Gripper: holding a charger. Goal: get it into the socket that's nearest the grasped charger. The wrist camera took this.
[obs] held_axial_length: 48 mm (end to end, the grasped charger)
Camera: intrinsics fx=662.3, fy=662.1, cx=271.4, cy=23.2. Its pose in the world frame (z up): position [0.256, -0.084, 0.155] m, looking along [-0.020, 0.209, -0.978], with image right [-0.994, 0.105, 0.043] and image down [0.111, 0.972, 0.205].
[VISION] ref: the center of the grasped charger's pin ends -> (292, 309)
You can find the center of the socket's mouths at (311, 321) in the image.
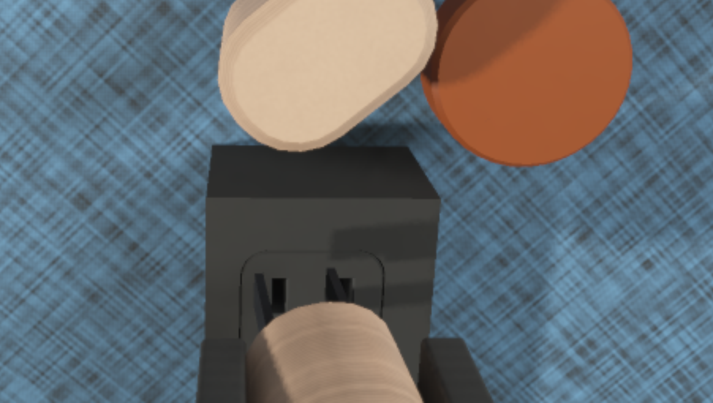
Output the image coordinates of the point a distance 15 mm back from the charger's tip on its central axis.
(311, 374)

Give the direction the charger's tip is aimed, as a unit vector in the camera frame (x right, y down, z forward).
[-0.16, -0.27, 0.95]

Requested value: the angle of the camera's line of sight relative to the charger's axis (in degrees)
40 degrees

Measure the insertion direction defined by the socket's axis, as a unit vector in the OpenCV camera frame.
[-0.04, -0.21, 0.98]

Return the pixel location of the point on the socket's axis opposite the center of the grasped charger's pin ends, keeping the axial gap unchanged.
(316, 353)

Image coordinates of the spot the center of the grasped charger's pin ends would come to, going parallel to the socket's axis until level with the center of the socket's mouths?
(289, 280)

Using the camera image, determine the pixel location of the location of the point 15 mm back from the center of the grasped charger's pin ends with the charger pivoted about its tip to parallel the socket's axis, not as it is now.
(299, 370)

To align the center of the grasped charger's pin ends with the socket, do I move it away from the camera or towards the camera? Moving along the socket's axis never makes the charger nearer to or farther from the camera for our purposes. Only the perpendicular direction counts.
Away

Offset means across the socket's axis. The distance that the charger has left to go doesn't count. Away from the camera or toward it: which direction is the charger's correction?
Away from the camera.

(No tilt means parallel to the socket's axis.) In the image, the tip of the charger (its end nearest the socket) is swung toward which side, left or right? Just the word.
left

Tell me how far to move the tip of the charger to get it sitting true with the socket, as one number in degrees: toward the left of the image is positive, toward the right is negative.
-6°

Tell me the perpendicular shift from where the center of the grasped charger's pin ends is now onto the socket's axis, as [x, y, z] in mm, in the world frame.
[-3.3, 9.3, 0.0]

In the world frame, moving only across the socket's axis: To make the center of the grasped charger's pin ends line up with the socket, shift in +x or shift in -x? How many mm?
-x, 3 mm

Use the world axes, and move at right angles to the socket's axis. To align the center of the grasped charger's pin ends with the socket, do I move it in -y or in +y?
+y

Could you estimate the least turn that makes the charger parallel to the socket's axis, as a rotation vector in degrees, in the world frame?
[4, 6, 0]

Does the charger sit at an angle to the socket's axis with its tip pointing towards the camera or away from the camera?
Towards

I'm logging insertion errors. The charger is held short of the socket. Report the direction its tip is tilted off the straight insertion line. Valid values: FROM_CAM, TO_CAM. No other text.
TO_CAM
